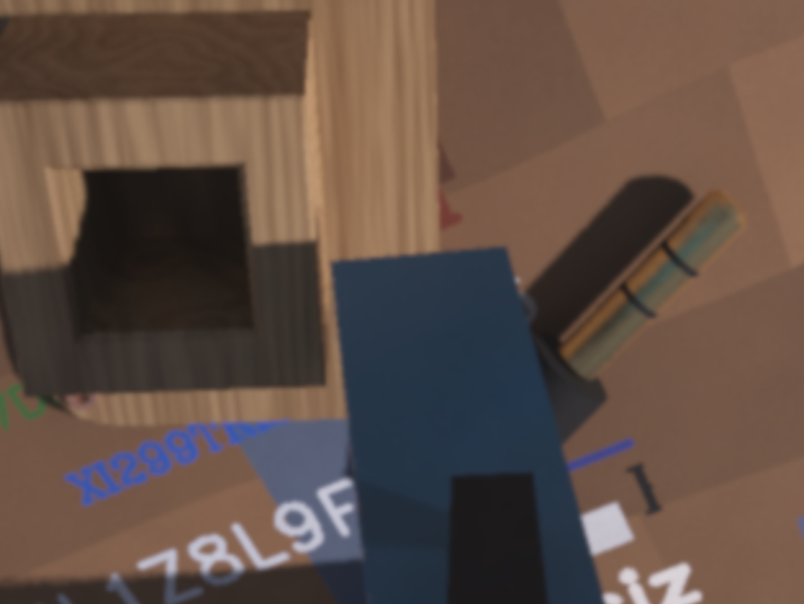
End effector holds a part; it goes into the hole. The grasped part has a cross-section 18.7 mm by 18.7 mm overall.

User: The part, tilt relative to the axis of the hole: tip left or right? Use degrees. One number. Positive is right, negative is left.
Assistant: -4
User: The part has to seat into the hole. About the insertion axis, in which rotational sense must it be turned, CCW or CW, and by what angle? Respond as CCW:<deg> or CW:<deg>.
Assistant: CW:2
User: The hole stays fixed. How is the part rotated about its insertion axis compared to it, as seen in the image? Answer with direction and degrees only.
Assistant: counterclockwise 2 degrees
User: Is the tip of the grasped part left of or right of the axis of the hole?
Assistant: Right
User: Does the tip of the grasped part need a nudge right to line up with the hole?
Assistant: No
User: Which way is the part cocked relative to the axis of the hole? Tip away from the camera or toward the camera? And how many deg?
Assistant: Toward, 4°
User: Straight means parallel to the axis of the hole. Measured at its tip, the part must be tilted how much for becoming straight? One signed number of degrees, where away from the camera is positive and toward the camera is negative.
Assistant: +4°
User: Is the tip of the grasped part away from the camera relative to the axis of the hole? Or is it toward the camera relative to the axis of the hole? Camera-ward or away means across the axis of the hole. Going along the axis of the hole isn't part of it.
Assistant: Away
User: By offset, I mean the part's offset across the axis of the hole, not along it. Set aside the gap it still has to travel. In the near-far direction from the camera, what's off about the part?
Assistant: It's too far from the camera.
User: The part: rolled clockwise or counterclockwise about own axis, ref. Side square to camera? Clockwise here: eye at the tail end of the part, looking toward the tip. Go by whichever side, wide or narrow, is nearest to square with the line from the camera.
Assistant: Clockwise
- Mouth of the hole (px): (157, 255)
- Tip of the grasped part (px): (423, 329)
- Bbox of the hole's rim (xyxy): [53, 168, 254, 337]
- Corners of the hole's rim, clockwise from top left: (53, 173), (238, 168), (254, 331), (81, 337)
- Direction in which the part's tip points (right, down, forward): [-0.15, -0.65, 0.75]
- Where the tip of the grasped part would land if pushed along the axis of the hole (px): (422, 313)
